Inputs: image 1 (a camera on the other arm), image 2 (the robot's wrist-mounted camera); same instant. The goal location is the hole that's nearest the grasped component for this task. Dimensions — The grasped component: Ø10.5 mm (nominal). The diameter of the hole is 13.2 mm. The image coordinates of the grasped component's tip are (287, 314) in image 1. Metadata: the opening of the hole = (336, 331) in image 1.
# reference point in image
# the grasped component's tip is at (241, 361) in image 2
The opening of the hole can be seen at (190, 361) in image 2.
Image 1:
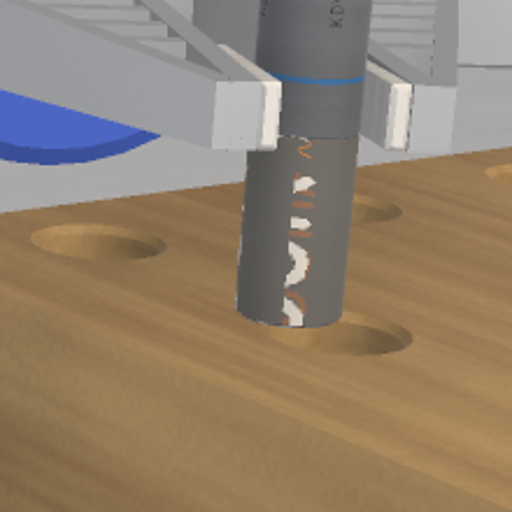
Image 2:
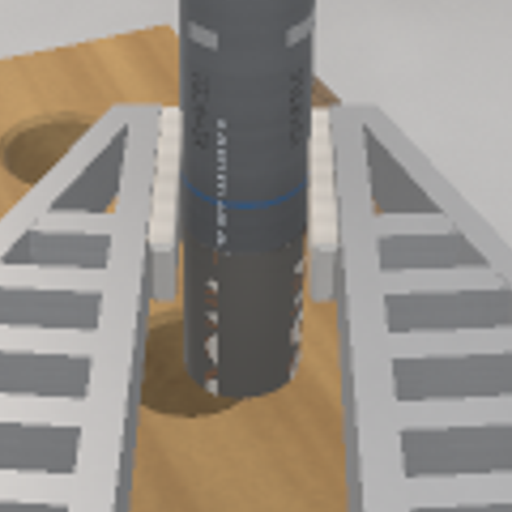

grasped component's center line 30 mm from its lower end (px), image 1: (315, 4)
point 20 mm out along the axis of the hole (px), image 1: (356, 130)
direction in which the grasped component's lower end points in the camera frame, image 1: [-0.08, 0.94, 0.34]
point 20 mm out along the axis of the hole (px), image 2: (188, 203)
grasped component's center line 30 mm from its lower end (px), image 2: (245, 107)
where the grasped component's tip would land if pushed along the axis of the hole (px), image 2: (241, 371)
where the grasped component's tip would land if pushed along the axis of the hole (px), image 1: (286, 328)
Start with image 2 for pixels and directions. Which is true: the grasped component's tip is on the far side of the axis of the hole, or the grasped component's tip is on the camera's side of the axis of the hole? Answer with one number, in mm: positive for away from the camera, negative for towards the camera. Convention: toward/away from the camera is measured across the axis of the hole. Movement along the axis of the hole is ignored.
-1.4
